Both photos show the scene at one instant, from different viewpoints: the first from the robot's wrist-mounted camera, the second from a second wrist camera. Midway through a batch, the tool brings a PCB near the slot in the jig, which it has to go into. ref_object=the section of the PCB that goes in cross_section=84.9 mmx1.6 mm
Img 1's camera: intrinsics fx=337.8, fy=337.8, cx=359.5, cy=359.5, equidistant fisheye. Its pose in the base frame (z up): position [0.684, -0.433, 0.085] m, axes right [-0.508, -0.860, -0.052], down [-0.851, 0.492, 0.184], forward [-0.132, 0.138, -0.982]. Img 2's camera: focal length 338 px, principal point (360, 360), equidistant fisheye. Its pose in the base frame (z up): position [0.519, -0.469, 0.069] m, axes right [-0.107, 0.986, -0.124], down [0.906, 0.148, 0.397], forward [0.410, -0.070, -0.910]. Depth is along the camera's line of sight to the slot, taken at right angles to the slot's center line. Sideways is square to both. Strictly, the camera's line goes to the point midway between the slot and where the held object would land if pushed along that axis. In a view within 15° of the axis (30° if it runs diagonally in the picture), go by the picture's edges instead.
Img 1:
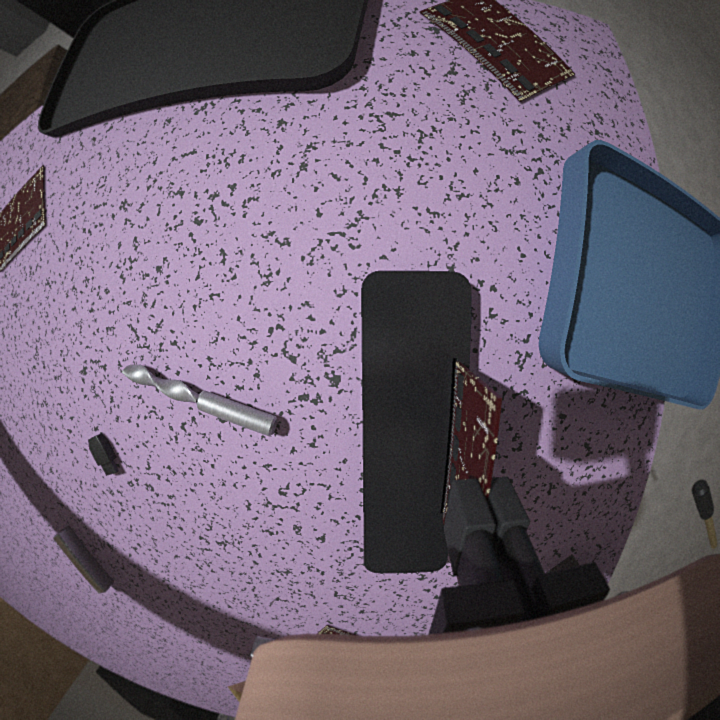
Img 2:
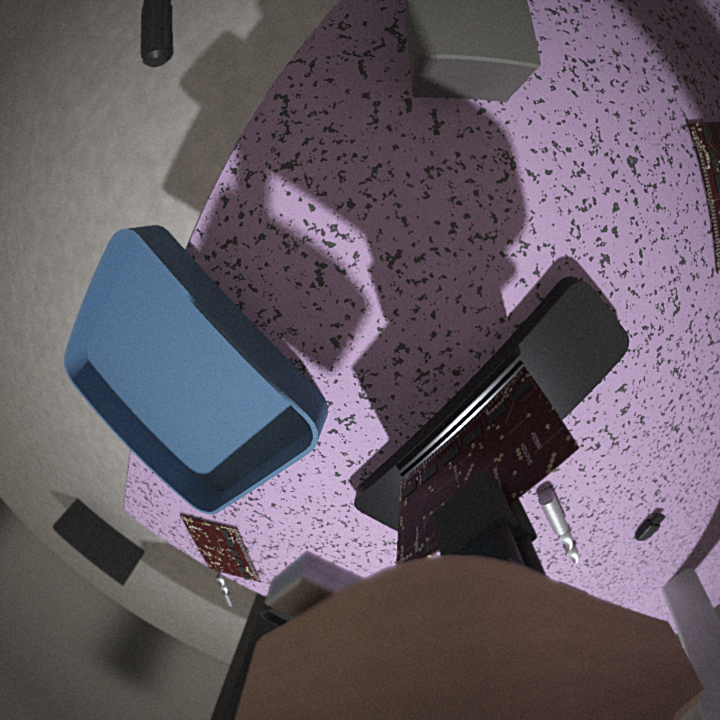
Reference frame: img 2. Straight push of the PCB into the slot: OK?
Yes. It's lined up and straight, so guide it straight in.
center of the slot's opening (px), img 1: (449, 444)
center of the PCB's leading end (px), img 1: (451, 448)
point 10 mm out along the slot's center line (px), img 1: (453, 453)
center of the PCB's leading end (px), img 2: (459, 430)
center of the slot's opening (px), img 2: (457, 425)
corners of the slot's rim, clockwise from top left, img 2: (401, 473), (517, 362), (520, 365), (404, 475)
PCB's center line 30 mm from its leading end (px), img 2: (468, 474)
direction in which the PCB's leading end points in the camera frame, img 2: [0.12, -0.40, 0.91]
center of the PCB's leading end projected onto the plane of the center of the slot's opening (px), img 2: (458, 424)
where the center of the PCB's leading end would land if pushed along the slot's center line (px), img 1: (449, 444)
